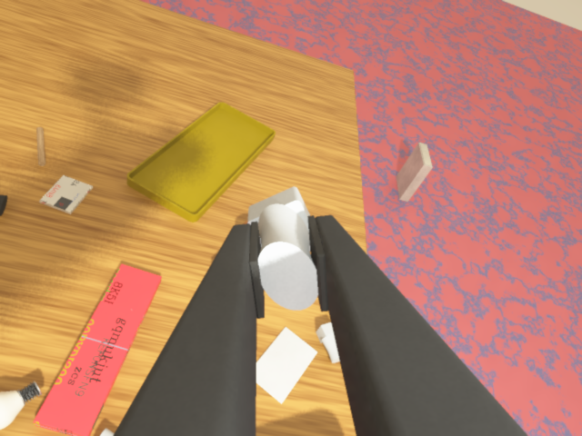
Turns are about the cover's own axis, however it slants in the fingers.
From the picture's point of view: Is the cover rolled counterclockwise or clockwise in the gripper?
Counterclockwise
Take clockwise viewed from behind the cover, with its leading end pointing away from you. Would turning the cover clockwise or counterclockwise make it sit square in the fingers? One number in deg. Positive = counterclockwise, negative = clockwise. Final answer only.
-19
